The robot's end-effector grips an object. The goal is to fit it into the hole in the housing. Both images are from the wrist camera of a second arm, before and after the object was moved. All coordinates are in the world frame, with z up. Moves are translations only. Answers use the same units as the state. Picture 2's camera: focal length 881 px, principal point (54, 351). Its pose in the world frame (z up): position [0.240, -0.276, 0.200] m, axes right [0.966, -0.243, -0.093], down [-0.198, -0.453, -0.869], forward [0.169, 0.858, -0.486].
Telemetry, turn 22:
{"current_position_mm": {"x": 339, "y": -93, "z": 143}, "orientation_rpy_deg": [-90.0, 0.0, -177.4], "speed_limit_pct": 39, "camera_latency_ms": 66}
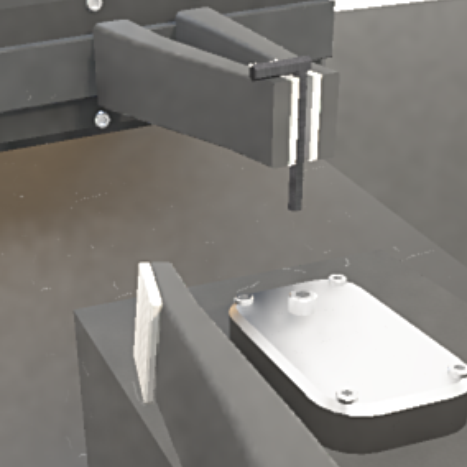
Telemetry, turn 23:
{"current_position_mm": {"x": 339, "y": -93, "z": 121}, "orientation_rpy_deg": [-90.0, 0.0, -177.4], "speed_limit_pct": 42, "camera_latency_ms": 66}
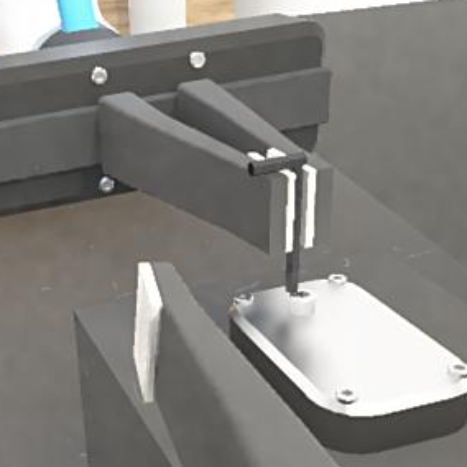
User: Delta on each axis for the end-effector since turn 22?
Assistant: {"x": 0, "y": 0, "z": -22}
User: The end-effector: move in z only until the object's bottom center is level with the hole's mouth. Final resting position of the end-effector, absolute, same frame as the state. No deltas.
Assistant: {"x": 339, "y": -93, "z": 121}
